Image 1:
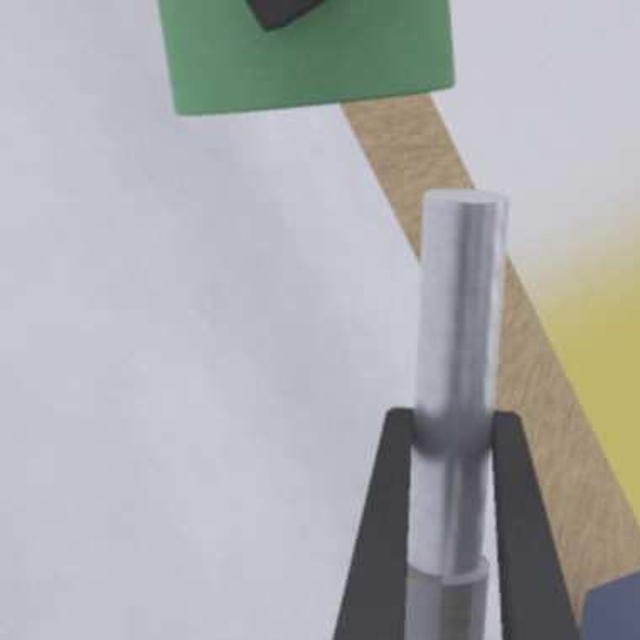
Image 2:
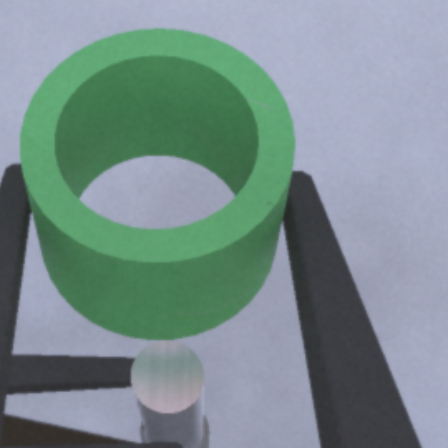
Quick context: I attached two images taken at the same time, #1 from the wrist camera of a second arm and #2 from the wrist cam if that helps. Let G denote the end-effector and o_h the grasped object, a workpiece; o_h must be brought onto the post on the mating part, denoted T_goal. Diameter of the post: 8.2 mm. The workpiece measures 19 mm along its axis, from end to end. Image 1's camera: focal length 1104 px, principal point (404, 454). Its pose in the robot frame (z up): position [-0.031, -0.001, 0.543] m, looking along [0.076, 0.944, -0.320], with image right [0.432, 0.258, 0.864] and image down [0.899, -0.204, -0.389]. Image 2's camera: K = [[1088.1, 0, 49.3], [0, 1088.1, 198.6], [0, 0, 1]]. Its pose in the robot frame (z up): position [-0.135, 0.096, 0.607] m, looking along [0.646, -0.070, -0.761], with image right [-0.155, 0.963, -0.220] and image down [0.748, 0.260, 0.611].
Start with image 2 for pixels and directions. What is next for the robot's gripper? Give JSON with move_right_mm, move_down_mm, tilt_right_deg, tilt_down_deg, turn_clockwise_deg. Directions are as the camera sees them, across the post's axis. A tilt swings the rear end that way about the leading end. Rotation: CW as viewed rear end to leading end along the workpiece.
{"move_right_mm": 0.3, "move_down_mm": 14.5, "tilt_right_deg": -2, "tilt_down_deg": 8, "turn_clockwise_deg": 0}
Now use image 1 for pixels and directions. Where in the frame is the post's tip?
(467, 195)
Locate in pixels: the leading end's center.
(316, 101)
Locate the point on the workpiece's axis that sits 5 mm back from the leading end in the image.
(309, 43)
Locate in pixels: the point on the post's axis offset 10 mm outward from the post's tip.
(473, 86)
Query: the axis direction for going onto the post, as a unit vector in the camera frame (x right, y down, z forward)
[-0.04, 0.93, 0.37]
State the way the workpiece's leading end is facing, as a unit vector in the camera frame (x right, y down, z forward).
[0.09, 0.94, 0.34]
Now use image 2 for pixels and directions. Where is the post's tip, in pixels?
(167, 376)
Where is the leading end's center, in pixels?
(157, 230)
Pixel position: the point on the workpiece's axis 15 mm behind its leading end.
(155, 161)
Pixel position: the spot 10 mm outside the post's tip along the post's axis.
(164, 356)
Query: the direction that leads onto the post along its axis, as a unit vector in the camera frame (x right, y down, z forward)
[0.13, 0.35, 0.93]
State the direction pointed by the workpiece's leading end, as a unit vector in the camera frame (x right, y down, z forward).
[0.09, 0.48, 0.87]
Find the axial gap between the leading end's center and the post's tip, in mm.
8 mm
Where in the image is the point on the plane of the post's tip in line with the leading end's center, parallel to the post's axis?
(159, 253)
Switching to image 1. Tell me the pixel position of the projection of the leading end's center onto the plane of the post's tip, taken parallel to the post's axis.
(315, 189)
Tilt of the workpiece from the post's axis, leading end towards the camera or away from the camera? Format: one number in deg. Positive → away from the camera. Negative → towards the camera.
-2
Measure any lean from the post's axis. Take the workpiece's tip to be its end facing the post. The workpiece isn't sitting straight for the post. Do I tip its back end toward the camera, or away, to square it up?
Toward
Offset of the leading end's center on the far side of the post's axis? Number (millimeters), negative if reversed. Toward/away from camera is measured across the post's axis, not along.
0
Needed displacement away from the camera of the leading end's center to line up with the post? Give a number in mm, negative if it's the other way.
0
